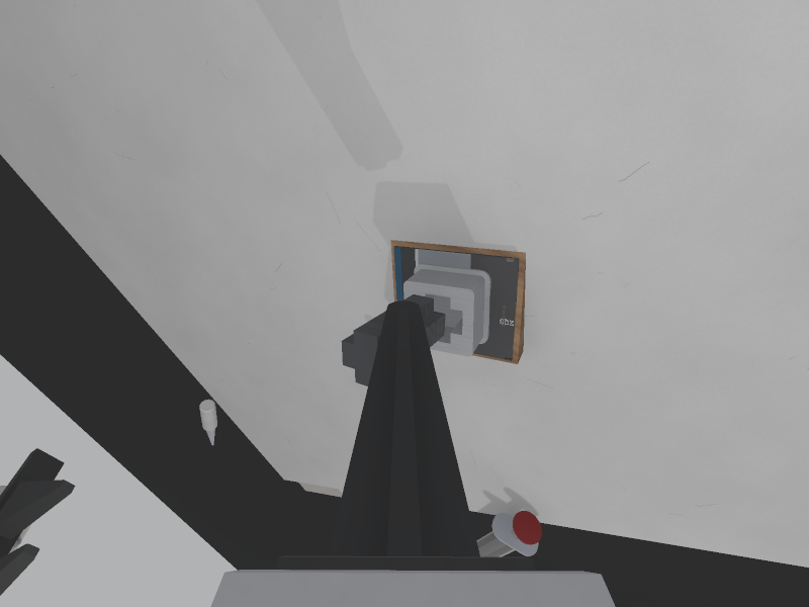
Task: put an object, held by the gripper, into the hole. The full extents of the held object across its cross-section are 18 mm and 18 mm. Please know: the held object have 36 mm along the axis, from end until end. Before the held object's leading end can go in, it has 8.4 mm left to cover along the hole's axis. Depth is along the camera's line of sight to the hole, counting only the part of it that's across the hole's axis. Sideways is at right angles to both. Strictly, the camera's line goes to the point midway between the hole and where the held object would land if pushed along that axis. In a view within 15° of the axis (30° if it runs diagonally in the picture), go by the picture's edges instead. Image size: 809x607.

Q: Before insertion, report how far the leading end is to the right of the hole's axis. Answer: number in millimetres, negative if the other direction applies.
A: -4.2

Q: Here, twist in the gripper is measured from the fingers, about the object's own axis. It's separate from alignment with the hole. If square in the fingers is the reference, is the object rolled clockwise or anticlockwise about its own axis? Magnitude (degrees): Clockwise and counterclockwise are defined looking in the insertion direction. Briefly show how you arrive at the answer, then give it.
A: Across its leading end, its midline runs from x=422, y=341 to x=423, y=296
Square in the fingers, that would run from x=422, y=341 to x=423, y=296
So it's rolled about 0°
Final answer: 0°

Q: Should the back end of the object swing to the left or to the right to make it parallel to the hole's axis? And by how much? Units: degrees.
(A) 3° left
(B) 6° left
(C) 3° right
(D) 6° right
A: D

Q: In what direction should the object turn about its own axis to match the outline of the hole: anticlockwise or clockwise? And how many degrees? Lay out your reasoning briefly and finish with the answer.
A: Across its leading end, its midline runs from x=422, y=341 to x=423, y=296
Matched to the hole, that would run from x=422, y=341 to x=422, y=296
So it's rolled about 2° clockwise
Final answer: 2° anticlockwise

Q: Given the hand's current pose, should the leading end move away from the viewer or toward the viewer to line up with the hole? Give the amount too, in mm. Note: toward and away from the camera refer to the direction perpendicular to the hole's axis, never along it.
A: 1.1 mm away

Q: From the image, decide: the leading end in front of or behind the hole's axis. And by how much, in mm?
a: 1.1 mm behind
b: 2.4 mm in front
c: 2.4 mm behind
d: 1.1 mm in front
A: d

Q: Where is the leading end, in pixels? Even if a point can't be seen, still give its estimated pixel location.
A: x=422, y=319

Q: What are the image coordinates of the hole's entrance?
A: x=437, y=319

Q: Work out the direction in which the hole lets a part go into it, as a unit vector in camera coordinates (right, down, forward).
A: [0.43, -0.39, 0.81]

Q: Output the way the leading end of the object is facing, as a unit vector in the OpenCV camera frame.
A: [0.51, -0.32, 0.80]

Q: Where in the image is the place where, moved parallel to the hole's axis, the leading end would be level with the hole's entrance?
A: x=431, y=309
